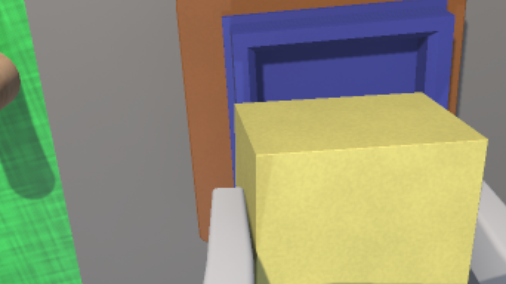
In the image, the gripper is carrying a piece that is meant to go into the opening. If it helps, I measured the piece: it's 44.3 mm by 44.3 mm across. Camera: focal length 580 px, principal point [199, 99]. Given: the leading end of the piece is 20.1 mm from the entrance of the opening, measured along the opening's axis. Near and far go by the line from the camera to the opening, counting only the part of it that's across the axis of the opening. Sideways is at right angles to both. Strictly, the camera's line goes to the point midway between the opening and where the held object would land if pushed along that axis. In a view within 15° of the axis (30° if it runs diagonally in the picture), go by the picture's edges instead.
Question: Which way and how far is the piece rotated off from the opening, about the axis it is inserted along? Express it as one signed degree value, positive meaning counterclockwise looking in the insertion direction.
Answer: -3°

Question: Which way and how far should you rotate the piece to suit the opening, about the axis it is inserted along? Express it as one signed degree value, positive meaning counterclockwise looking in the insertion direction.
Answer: +3°

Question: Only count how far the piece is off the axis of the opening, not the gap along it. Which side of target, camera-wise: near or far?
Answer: Far.

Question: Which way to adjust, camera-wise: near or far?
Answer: Near.

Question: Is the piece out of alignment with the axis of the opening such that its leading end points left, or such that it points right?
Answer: left

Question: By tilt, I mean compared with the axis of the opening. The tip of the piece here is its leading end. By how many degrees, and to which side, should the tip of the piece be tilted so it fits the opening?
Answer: 5° to the right

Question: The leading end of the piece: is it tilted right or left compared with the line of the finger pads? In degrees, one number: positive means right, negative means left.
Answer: -4

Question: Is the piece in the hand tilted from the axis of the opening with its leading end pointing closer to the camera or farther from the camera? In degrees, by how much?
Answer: farther, 1°

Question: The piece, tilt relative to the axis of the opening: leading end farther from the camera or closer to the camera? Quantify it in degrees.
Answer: farther, 1°

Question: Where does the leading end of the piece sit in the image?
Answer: [325, 183]

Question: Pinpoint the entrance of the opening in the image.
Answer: [342, 125]

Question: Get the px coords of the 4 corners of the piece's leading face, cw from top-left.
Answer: [234, 103], [421, 92], [405, 253], [236, 267]

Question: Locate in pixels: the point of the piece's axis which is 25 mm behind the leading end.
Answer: [360, 240]

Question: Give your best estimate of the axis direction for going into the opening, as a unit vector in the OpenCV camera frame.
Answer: [-0.01, -0.39, 0.92]

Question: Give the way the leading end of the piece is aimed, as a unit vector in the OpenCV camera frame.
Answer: [-0.08, -0.33, 0.94]

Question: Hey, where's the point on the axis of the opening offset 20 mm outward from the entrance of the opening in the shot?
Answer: [362, 161]

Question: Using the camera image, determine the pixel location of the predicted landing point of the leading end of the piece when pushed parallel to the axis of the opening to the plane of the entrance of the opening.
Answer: [309, 145]

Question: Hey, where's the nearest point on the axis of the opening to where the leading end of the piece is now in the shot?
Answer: [362, 161]

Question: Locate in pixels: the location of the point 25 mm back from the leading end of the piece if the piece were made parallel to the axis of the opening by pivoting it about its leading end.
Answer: [351, 246]
